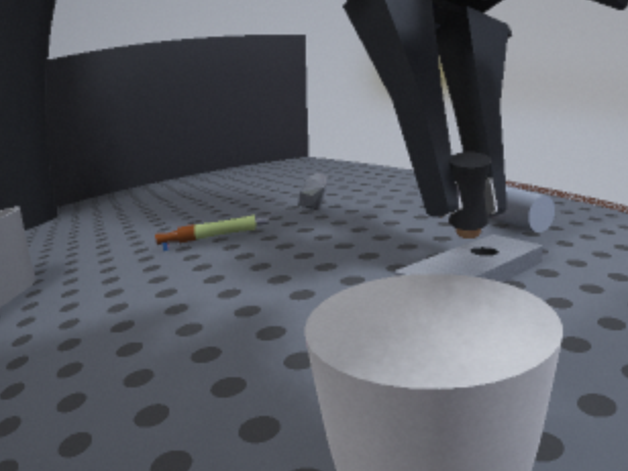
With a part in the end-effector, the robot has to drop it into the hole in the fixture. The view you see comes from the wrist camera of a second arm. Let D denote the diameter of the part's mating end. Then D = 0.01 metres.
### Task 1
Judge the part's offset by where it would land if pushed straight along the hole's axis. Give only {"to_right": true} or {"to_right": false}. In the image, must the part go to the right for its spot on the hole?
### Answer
{"to_right": true}

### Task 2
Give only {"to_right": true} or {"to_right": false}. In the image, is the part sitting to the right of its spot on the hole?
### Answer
{"to_right": false}

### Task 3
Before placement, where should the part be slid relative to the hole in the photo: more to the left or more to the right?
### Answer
It should be slid more to the right.

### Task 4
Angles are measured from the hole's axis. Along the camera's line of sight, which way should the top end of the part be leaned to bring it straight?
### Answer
Away from the camera

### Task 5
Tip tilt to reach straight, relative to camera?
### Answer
16° toward the camera.

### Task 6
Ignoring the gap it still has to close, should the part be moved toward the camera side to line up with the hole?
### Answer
Yes
